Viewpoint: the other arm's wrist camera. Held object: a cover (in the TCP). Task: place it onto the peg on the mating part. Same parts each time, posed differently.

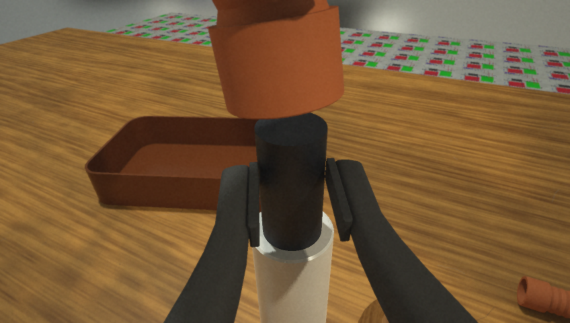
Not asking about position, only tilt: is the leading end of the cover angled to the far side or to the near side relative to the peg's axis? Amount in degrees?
8° to the near side

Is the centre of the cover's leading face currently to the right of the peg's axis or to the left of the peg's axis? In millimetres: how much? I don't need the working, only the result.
1.1 mm left

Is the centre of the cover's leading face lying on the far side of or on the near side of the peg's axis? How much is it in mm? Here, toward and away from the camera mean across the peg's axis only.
10.2 mm to the near side
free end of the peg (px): (290, 126)
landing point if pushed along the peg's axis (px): (286, 150)
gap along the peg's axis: 11.5 mm

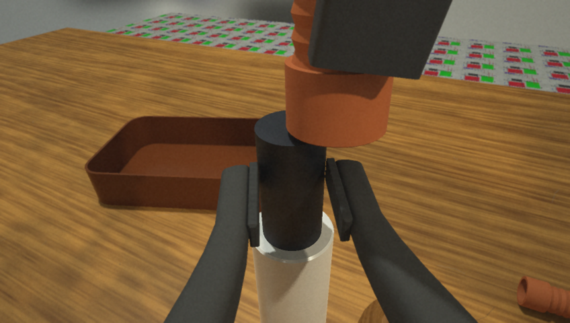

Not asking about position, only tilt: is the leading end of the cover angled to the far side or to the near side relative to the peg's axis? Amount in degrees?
5° to the near side

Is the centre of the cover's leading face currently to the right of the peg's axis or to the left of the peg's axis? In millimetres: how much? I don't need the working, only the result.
10.0 mm right

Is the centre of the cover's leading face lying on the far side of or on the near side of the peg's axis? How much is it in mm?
1.8 mm to the near side
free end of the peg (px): (290, 126)
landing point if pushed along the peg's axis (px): (335, 131)
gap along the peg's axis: 1.4 mm

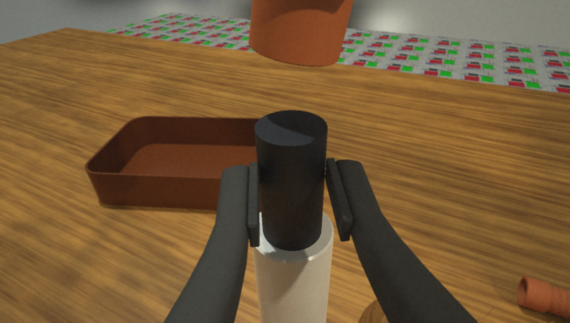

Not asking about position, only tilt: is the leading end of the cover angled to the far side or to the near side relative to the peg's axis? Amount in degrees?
1° to the near side

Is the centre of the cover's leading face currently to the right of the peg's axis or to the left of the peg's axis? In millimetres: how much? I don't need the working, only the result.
0.8 mm right

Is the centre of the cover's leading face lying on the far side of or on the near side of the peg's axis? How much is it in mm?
13.0 mm to the far side
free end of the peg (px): (290, 126)
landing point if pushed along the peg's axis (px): (294, 102)
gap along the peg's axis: 13.5 mm

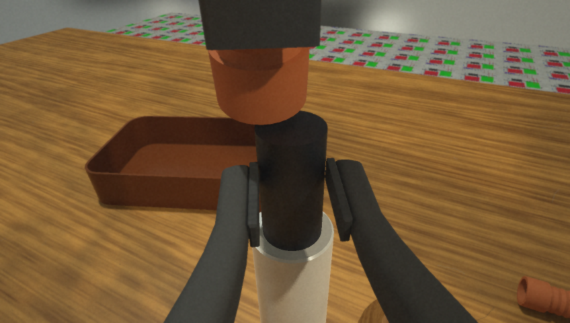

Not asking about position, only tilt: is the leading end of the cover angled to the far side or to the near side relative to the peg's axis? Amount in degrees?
14° to the far side

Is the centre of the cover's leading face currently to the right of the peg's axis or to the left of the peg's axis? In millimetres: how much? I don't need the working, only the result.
6.6 mm left

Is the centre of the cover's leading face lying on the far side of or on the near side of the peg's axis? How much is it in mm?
9.2 mm to the far side
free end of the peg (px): (290, 126)
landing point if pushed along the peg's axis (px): (262, 109)
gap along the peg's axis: 3.9 mm
